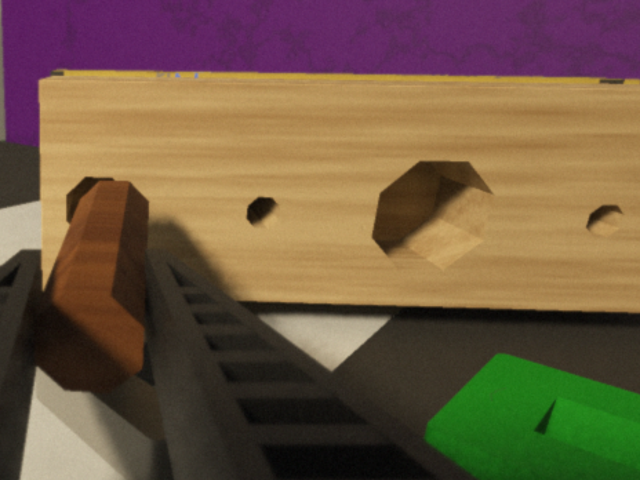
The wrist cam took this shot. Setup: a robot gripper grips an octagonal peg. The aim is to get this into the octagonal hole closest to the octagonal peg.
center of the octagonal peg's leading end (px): (114, 214)
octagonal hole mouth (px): (97, 208)
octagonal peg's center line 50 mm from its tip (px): (99, 285)
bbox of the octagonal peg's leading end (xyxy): [80, 180, 149, 246]
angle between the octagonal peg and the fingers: 8.0°
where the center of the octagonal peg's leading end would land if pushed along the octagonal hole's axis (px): (114, 201)
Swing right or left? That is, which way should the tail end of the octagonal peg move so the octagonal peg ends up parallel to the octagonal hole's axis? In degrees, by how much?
right, 3.5°
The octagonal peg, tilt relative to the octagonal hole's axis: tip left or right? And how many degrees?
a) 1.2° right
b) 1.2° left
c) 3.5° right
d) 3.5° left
c
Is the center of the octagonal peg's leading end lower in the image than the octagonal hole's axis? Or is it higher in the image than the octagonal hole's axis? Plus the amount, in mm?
higher, 2 mm
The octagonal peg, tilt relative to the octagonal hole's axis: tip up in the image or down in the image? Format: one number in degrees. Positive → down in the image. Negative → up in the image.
-4.0
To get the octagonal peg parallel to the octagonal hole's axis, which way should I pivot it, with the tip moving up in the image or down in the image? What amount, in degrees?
down, 4.0°
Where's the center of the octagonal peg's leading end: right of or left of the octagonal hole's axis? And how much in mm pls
right, 5 mm
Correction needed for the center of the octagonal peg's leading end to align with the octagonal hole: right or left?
left
